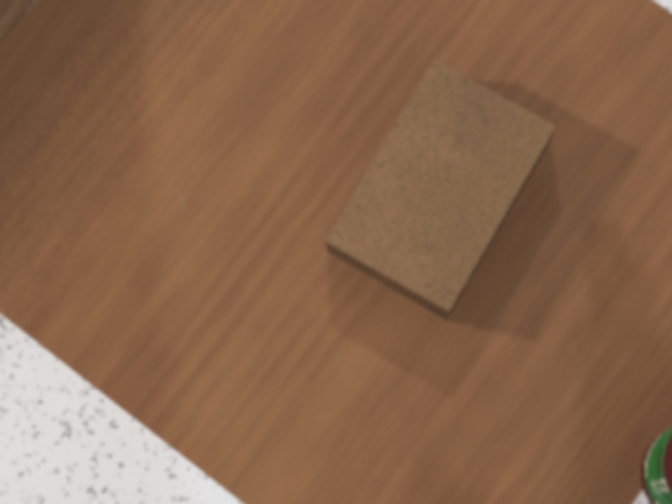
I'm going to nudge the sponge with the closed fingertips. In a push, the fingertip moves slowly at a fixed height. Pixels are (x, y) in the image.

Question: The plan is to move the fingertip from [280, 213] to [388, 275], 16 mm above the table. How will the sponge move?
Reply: It slides, and turns counterclockwise by about 25° (seen from above).
